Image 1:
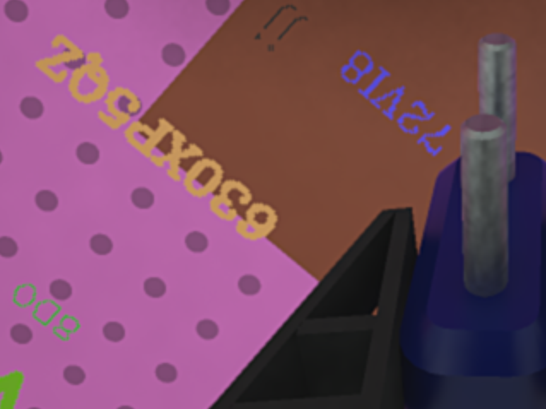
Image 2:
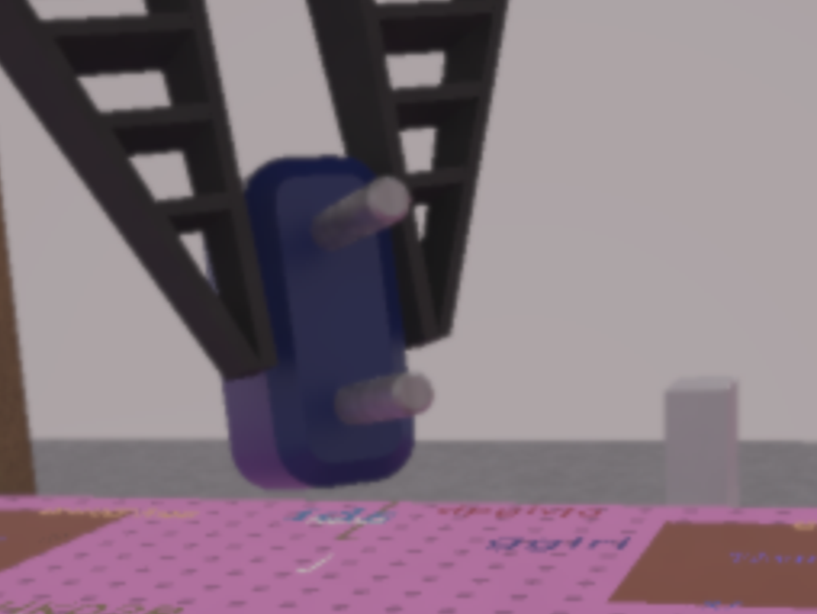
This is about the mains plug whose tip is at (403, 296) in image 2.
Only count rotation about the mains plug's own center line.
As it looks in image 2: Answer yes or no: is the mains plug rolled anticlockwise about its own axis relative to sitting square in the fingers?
No
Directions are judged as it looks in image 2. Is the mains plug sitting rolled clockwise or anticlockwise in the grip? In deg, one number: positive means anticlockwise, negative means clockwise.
-4
